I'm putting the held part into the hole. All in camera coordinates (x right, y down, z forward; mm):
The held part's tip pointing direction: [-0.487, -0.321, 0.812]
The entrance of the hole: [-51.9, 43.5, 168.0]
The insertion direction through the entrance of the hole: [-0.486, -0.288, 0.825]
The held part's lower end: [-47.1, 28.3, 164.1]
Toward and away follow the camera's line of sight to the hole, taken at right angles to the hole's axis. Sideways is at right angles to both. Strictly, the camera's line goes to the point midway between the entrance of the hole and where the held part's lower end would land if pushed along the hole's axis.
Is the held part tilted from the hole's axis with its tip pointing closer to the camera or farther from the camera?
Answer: closer

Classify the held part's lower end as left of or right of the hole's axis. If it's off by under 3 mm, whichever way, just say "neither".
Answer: right

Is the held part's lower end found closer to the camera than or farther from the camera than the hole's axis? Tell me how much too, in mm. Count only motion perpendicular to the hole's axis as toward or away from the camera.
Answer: closer, 13.5 mm
